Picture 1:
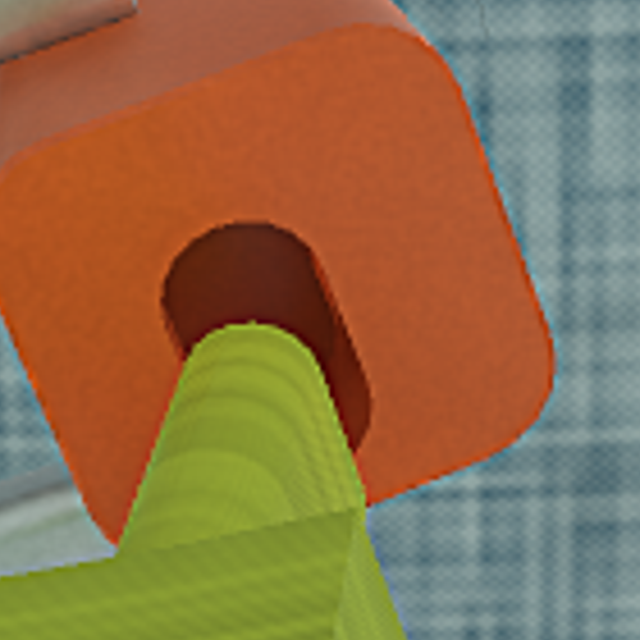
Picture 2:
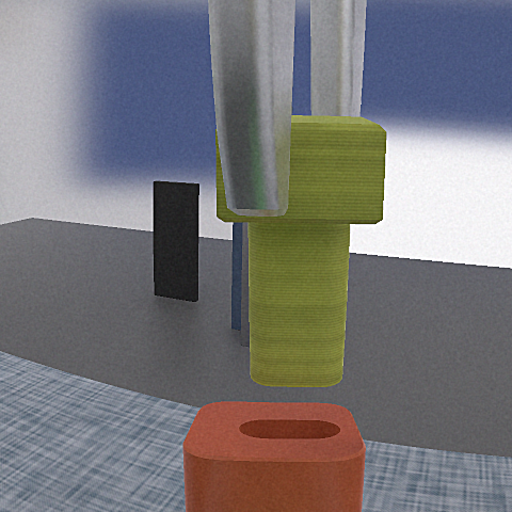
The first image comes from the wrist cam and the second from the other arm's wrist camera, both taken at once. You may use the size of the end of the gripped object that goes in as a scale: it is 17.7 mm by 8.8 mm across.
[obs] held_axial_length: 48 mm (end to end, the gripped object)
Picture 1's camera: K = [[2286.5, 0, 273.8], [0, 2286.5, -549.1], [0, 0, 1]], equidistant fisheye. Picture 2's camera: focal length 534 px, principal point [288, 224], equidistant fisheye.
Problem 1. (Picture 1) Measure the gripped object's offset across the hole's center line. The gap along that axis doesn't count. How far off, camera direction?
1.1 mm too far from the camera.

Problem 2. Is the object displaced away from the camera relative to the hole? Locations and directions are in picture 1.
Yes

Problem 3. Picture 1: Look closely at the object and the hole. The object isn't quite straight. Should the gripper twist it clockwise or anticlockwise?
anticlockwise

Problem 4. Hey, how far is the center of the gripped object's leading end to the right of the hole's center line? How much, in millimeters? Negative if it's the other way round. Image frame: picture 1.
-1.7

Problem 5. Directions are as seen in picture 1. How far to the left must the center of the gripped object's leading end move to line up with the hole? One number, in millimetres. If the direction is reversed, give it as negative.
-1.7

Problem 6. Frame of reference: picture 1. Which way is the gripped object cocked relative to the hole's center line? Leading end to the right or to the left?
Right

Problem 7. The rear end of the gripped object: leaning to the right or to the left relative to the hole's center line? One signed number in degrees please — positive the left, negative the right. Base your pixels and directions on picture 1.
+16

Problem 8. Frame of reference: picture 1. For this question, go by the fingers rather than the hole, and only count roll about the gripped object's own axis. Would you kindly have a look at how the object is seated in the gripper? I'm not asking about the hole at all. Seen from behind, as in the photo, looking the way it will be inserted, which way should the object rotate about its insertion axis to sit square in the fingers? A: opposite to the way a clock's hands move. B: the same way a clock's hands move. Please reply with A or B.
B
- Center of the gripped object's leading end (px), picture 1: [275, 445]
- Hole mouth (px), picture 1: [267, 356]
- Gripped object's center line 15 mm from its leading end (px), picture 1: [243, 567]
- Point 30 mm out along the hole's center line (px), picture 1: [347, 547]
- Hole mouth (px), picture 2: [289, 428]
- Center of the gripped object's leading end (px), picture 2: [296, 375]
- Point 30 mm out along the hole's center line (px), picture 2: [292, 280]
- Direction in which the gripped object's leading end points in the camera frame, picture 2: [-0.01, 0.97, 0.25]
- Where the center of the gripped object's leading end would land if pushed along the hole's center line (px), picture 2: [295, 431]
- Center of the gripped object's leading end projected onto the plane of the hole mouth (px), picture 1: [249, 377]
